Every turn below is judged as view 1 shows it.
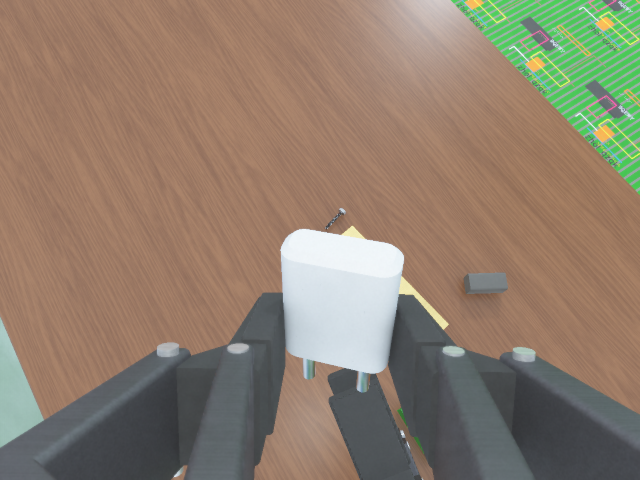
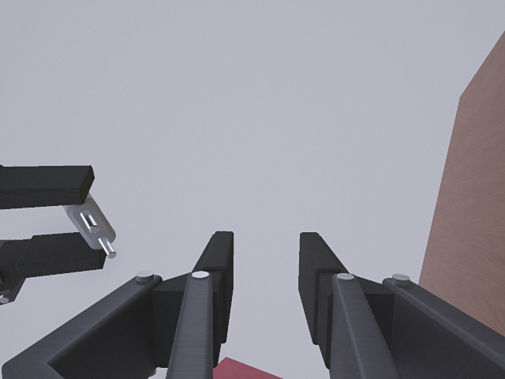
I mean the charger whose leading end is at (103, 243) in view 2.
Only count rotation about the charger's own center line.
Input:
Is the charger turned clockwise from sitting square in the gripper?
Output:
yes

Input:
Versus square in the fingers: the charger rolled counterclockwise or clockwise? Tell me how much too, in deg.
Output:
clockwise, 15 deg
